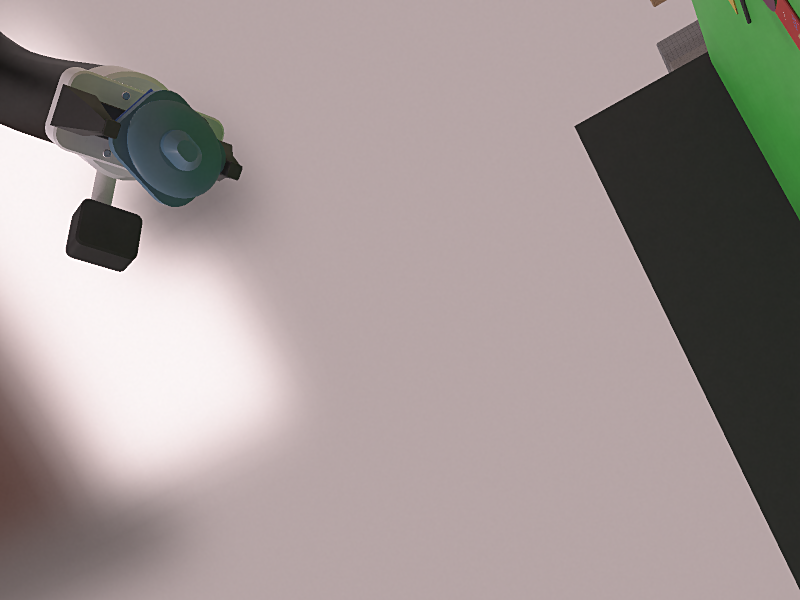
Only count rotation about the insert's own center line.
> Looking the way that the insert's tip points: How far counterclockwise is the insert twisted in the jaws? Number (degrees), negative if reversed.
+30

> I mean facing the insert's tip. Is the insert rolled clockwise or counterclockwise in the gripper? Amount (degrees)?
Clockwise, 30°

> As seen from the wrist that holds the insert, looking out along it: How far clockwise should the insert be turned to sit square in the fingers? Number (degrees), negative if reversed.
+30
